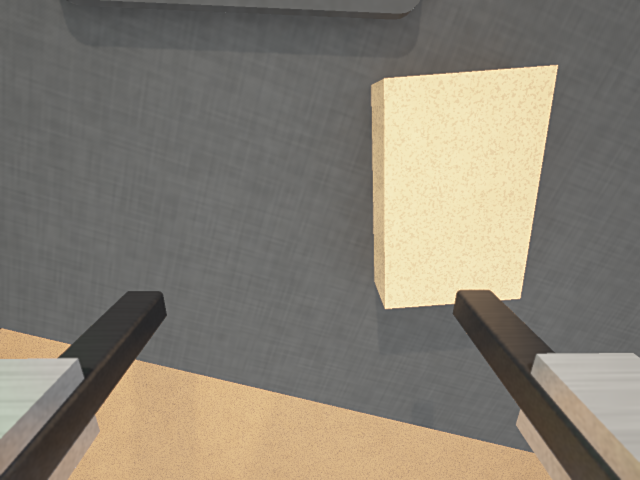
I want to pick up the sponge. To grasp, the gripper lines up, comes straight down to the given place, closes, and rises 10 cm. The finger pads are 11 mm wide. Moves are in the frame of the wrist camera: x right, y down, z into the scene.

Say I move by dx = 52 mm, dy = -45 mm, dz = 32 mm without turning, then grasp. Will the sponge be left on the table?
No

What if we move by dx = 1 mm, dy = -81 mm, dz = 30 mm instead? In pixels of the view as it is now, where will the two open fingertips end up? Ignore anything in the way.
(200, 106) and (430, 108)
